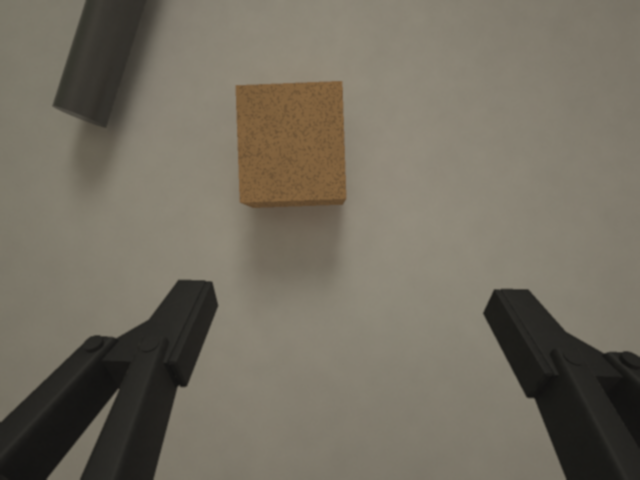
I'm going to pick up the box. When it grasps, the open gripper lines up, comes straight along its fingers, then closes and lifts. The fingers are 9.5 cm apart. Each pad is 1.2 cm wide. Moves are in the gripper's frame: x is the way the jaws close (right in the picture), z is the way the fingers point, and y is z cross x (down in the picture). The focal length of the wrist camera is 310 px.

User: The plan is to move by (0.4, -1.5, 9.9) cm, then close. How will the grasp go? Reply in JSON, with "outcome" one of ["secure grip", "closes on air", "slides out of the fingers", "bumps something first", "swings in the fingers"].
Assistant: {"outcome": "bumps something first"}

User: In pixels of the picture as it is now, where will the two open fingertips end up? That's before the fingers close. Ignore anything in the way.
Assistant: (268, 153) and (431, 157)

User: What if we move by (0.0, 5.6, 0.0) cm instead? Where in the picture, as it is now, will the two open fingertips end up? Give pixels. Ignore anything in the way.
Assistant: (238, 381) and (446, 387)

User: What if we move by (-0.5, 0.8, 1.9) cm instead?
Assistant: (222, 274) and (450, 280)
